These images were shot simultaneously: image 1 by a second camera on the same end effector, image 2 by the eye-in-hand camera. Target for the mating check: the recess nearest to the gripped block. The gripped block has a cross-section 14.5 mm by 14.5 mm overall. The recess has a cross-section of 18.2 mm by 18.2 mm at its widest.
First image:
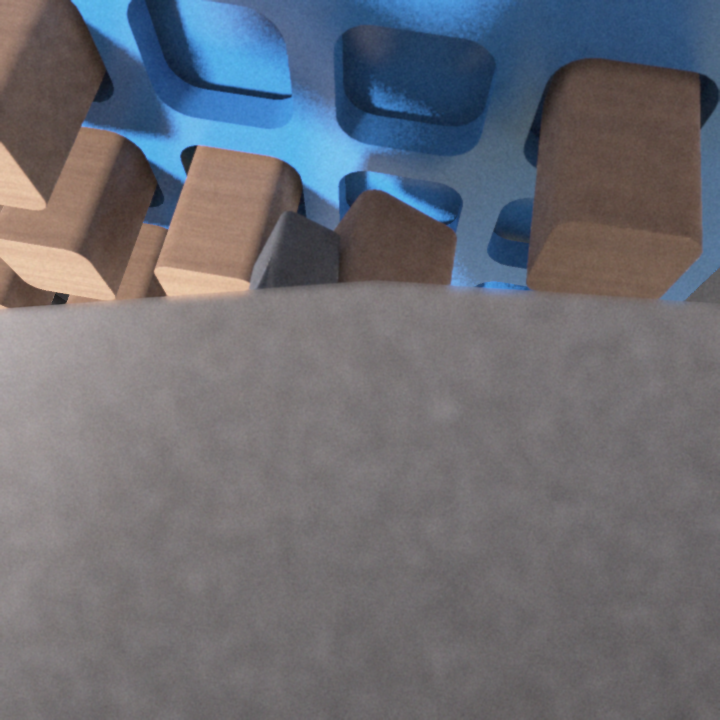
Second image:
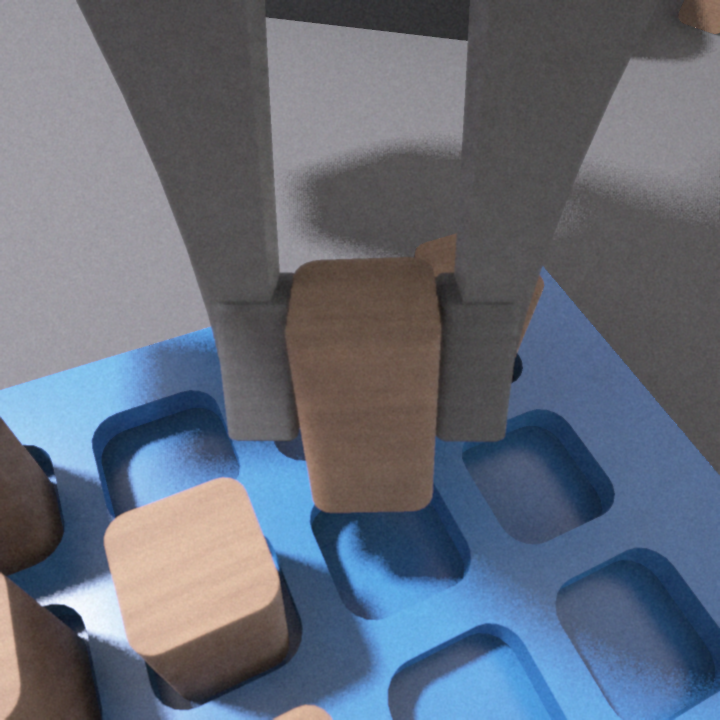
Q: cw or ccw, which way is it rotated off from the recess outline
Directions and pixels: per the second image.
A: cw
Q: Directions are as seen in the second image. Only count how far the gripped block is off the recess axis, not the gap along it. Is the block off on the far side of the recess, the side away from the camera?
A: Yes
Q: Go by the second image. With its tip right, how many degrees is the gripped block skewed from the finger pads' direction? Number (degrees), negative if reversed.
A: +2
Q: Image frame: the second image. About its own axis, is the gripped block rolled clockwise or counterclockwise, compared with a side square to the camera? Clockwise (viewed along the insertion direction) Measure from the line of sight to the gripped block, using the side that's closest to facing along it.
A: Clockwise
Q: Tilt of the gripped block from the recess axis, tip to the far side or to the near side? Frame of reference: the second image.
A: Near side
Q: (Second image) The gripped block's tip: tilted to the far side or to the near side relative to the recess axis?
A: Near side
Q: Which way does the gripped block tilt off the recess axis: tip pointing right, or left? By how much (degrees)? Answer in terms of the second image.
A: 7° right
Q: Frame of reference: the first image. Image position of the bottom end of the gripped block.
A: [390, 241]
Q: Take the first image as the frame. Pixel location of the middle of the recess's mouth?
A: [398, 215]
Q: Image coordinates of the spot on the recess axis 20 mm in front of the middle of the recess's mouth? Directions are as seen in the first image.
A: [375, 334]
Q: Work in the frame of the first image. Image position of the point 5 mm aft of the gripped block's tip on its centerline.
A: [384, 268]
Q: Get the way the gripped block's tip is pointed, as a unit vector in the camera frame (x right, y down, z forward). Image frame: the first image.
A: [0.18, -0.81, 0.56]
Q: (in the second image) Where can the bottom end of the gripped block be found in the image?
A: [371, 462]
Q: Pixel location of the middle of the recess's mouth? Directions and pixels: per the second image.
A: [389, 536]
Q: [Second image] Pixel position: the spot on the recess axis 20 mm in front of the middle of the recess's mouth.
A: [405, 467]
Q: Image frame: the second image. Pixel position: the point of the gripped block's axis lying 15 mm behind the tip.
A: [367, 377]
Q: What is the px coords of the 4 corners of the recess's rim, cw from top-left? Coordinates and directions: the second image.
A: [299, 502], [418, 455], [483, 571], [355, 632]
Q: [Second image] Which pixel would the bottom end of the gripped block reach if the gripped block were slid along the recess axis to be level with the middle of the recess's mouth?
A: [367, 493]
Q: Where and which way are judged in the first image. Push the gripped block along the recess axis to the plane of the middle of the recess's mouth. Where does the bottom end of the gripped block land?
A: [400, 187]
